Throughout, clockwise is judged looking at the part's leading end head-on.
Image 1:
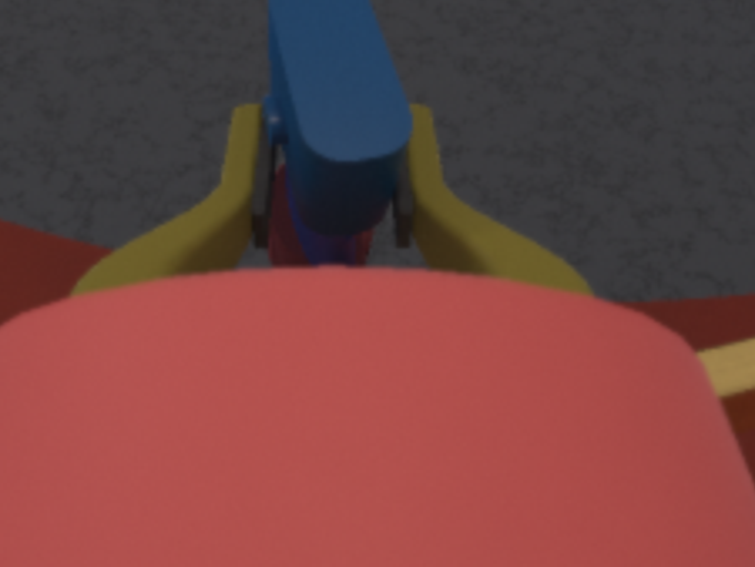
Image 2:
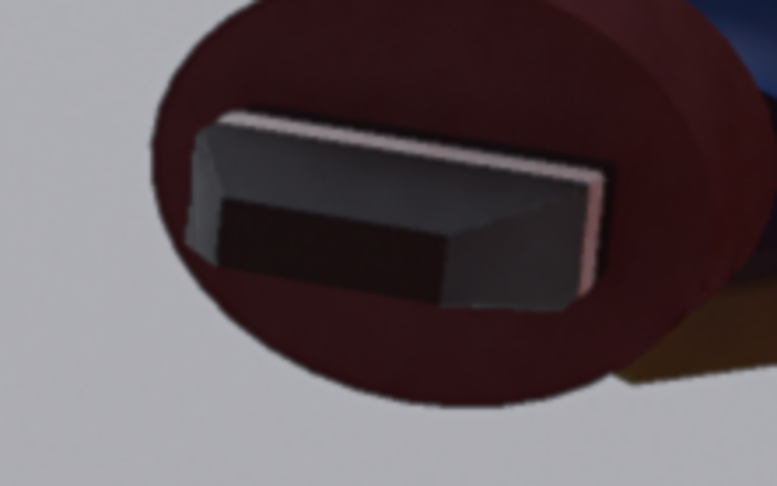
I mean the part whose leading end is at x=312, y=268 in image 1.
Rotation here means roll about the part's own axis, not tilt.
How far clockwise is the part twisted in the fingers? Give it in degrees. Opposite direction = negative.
13
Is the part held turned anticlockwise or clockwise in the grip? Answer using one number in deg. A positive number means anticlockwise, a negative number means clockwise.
-13
